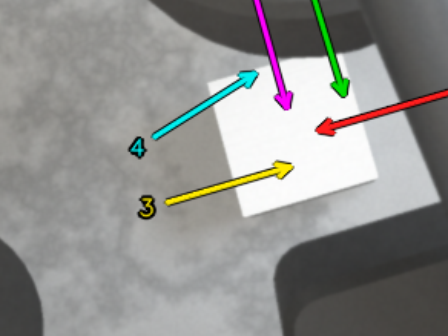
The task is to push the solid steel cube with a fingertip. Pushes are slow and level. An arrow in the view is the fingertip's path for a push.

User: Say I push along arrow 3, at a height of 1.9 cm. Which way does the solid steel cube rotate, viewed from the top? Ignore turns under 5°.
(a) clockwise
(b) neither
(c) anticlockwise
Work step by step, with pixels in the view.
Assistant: The push goes from [167, 202] to [289, 166].
In the view, it goes mostly right.
The center of mass is at [294, 135].
The push's line passes below the center of mass.
Pushing right, below the center of mass, turns it counterclockwise.
Answer: c
